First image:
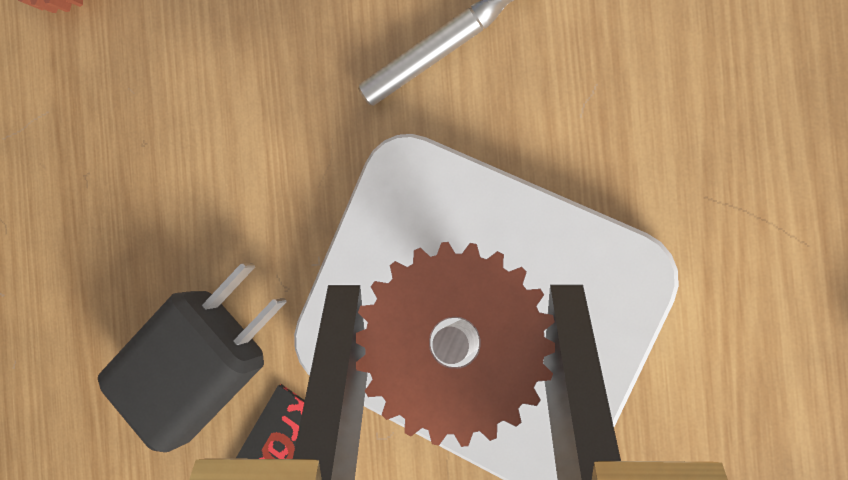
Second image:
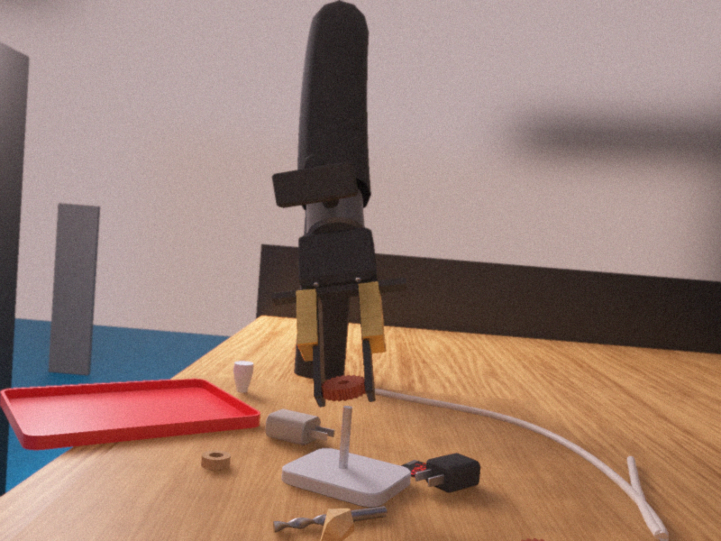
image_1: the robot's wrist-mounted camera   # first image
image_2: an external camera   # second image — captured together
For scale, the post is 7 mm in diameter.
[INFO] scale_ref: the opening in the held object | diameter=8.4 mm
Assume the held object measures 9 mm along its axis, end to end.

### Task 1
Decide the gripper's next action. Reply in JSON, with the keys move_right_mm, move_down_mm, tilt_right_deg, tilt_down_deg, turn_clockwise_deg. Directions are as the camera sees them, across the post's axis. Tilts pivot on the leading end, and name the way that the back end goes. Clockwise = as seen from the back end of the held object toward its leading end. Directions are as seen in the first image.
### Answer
{"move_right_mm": -2.9, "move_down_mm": 1.9, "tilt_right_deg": -11, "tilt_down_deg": 7, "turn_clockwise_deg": 0}
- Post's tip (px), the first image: (450, 345)
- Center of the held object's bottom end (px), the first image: (454, 342)
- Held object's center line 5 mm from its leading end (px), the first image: (454, 342)
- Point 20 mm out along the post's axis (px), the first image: (425, 360)
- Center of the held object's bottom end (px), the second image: (344, 393)
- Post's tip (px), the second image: (347, 407)
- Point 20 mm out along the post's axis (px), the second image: (350, 380)
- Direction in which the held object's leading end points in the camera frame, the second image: [0.13, 0.98, 0.16]
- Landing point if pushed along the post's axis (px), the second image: (343, 407)
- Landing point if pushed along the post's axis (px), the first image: (465, 335)
